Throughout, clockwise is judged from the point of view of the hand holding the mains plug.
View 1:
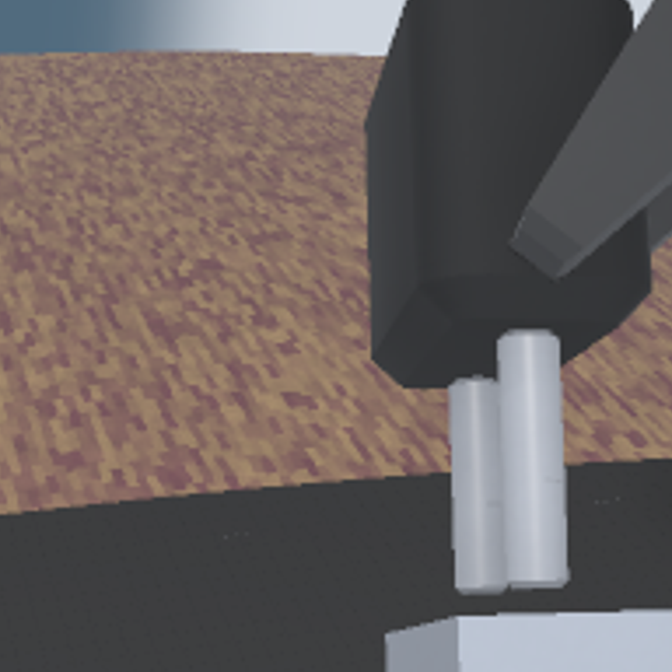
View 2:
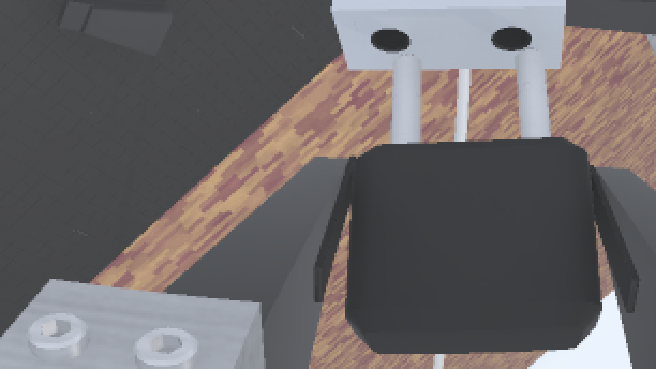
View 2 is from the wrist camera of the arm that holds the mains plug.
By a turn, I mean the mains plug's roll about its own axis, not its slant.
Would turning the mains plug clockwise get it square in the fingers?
yes
